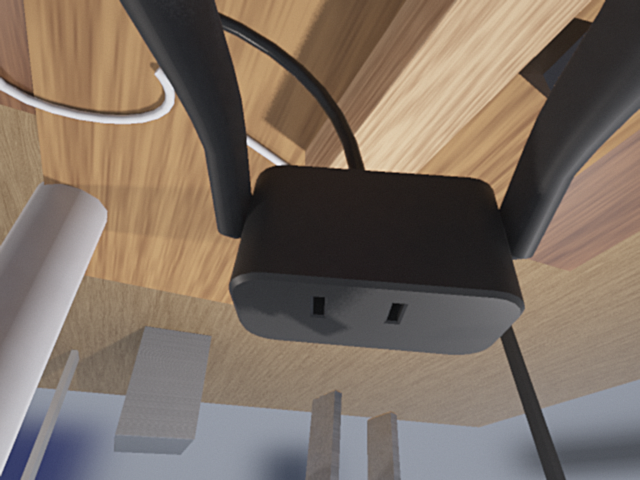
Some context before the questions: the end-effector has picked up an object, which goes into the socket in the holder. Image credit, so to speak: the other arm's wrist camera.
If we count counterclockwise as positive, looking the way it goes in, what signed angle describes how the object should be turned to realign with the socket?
35°

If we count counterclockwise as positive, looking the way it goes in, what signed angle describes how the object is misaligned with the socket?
-35°

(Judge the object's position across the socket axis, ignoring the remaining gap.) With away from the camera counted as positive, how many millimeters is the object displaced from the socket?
15 mm

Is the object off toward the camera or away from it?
away

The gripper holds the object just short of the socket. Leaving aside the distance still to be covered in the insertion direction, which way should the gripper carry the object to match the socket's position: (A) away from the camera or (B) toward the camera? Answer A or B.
B

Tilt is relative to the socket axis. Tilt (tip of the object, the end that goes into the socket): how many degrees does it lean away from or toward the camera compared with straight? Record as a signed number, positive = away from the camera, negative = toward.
7°

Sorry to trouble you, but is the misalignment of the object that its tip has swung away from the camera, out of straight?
Yes

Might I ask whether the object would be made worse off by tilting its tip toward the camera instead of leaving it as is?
No
